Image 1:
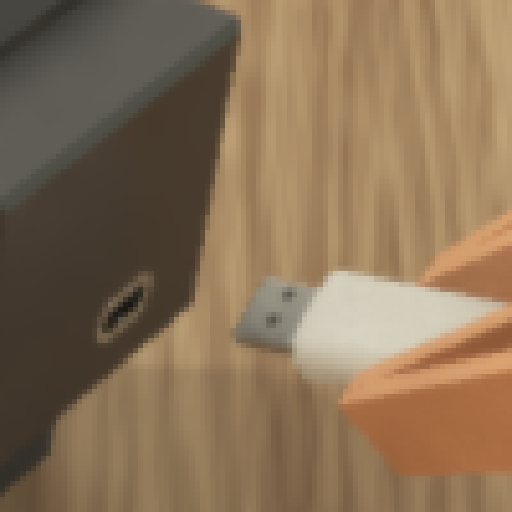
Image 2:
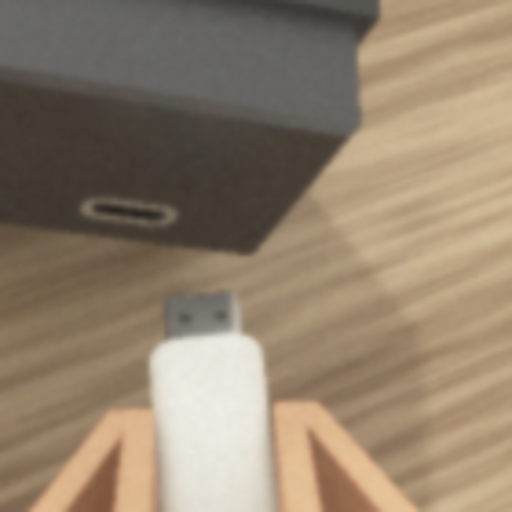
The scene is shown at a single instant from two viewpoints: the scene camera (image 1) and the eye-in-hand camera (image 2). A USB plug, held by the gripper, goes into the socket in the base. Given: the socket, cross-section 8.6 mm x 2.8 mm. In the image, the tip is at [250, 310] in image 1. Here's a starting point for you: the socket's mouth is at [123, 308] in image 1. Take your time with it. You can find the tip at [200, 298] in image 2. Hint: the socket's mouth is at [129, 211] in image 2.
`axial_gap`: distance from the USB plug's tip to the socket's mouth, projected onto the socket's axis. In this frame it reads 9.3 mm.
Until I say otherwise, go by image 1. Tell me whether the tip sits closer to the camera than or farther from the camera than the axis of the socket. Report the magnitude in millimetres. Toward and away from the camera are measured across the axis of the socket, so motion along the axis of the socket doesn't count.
farther, 7.1 mm

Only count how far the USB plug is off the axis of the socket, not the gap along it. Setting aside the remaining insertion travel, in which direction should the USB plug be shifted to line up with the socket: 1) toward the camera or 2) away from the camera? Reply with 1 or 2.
1

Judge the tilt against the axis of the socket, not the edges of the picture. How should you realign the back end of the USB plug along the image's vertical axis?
Tilt it down

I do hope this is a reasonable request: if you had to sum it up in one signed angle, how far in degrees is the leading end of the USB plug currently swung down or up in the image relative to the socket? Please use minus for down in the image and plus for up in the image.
-10°

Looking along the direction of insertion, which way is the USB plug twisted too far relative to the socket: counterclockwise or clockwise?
counterclockwise

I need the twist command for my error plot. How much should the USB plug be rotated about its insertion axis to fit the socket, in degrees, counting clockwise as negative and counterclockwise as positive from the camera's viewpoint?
-19°

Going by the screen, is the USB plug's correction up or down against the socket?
The correction is down on the screen.

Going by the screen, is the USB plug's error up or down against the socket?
The error is up on the screen.
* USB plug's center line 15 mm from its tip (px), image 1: [397, 340]
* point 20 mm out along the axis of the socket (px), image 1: [314, 384]
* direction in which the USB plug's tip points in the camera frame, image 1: [-0.84, -0.13, 0.52]
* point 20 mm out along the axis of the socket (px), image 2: [126, 383]
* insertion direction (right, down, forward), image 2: [-0.05, -0.87, 0.48]
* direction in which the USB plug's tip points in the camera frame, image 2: [-0.14, -0.77, 0.62]
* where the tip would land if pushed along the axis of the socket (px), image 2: [200, 222]
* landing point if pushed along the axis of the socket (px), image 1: [163, 276]

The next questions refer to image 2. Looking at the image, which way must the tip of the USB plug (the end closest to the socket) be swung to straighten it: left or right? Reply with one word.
right

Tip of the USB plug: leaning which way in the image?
Left

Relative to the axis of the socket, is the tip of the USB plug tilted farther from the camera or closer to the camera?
farther

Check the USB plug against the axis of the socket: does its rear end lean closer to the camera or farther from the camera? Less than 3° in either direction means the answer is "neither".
closer
